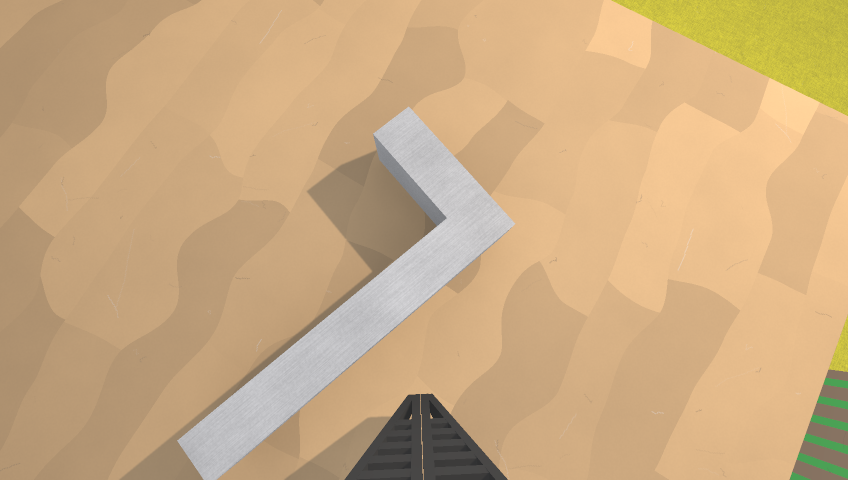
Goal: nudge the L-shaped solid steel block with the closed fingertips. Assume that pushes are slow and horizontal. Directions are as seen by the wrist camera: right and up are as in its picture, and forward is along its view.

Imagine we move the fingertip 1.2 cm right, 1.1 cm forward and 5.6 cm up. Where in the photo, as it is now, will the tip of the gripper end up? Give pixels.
(450, 250)

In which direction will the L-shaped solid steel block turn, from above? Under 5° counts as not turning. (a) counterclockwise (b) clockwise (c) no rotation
a

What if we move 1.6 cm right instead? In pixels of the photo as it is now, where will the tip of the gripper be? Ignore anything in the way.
(463, 399)

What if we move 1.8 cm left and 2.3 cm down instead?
(372, 460)

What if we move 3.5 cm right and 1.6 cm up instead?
(512, 356)

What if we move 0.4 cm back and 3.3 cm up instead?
(420, 314)
